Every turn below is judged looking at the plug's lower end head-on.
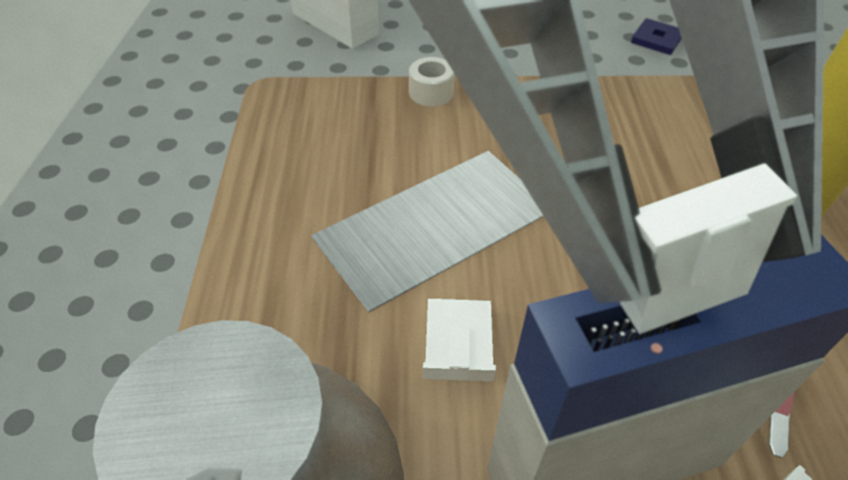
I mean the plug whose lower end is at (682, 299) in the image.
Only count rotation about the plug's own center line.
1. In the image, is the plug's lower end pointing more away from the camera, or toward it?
Away
